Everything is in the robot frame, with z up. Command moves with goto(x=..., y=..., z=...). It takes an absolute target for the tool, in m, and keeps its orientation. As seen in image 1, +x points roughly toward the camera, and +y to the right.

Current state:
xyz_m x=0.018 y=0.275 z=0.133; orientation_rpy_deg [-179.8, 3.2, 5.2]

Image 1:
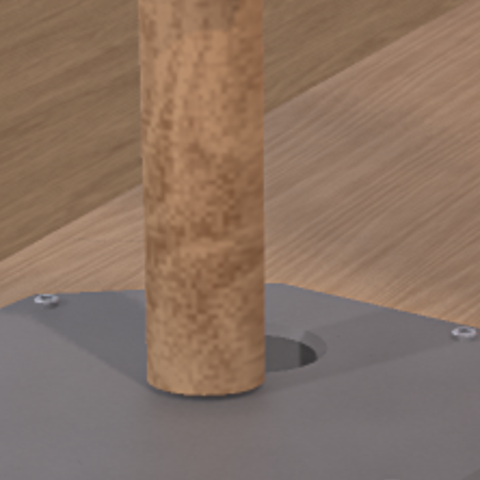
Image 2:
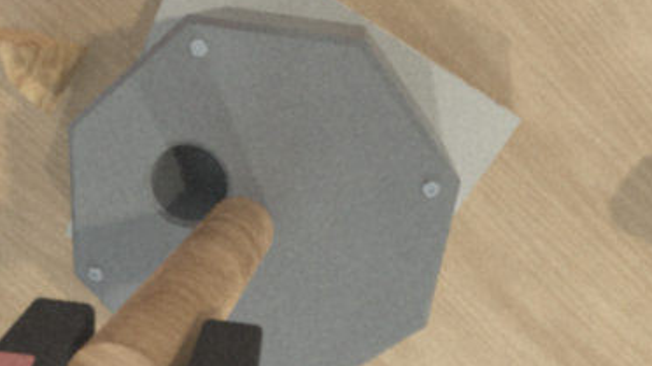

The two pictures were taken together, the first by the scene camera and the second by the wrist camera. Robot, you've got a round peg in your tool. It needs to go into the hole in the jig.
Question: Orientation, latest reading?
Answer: [-179.8, 3.2, 5.2]
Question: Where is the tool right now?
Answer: x=0.018 y=0.275 z=0.133
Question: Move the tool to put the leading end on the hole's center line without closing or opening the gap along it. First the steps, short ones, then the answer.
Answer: Now at x=0.018 y=0.275 z=0.133
Move by x=-0.016 y=0.008 z=0.000
x: 0.018 - 0.016 = 0.002
y: 0.275 + 0.008 = 0.283
z: 0.133 + 0.000 = 0.133
Answer: goto(x=0.002, y=0.283, z=0.133)
